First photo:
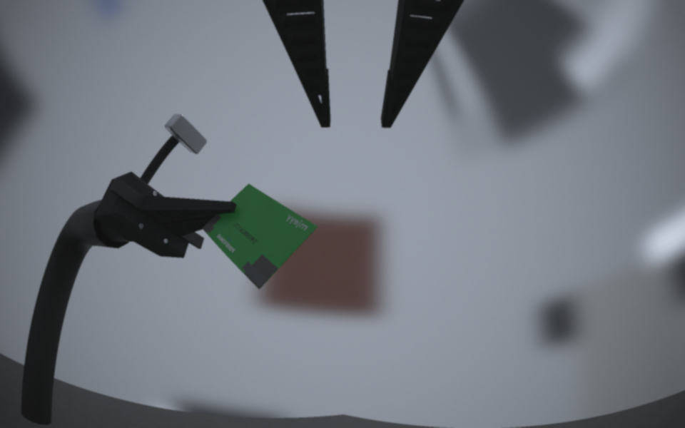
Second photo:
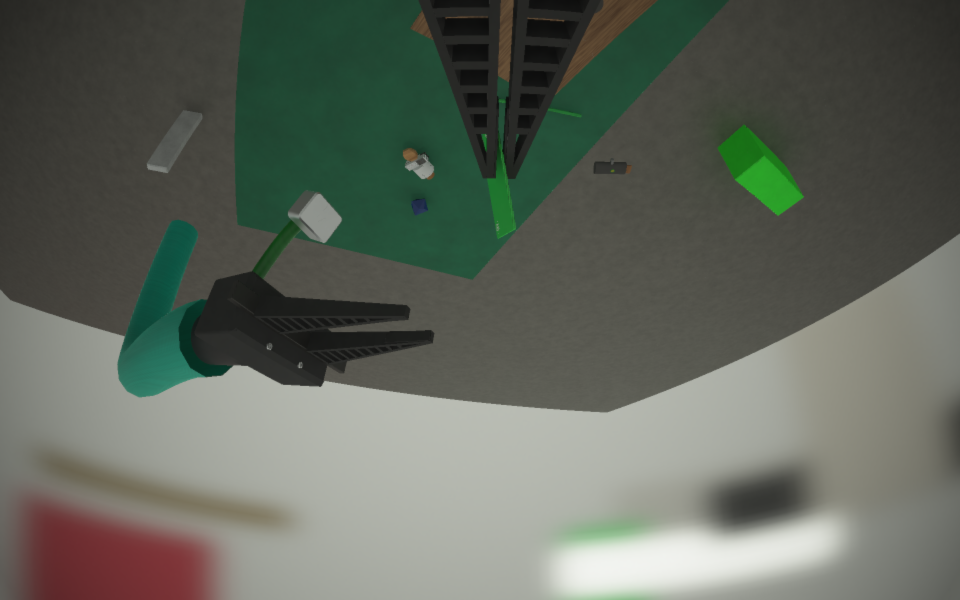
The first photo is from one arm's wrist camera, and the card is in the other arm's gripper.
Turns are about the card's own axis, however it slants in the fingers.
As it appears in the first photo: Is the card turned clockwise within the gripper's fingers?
Yes
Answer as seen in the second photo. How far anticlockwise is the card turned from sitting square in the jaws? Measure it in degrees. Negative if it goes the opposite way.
9.5
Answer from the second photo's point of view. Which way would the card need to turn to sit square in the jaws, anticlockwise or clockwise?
Clockwise
